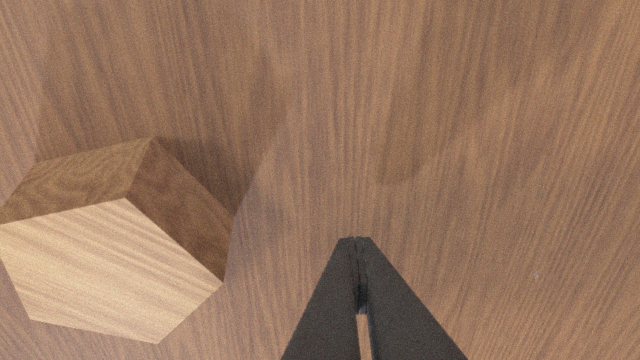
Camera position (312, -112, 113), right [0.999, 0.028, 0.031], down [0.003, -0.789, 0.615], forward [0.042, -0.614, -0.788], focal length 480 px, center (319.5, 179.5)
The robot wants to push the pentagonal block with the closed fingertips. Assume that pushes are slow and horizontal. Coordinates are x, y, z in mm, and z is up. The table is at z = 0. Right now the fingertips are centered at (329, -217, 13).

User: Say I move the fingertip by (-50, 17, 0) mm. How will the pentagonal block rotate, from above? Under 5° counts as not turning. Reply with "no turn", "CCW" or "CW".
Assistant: CCW

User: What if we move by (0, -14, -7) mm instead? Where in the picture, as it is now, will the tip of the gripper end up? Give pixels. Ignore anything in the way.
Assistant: (349, 265)

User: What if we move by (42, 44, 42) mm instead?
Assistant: (627, 250)
